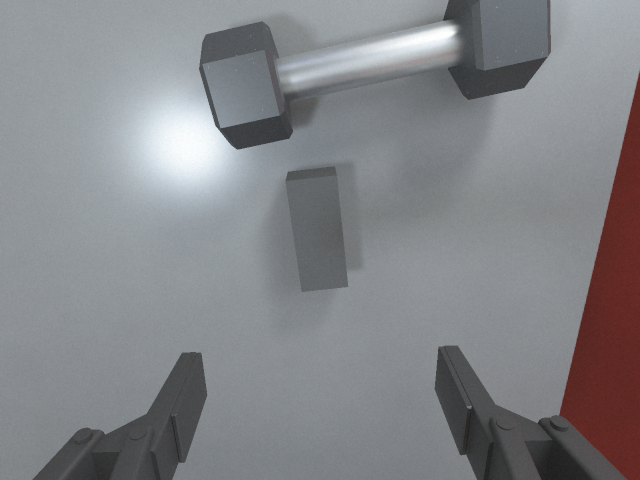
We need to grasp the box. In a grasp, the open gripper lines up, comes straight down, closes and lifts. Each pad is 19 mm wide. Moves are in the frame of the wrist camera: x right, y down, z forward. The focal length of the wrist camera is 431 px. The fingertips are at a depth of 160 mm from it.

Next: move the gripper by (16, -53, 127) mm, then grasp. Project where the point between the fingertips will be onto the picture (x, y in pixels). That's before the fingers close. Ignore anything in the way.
(343, 233)

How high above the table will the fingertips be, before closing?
18 mm

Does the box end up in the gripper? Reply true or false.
true
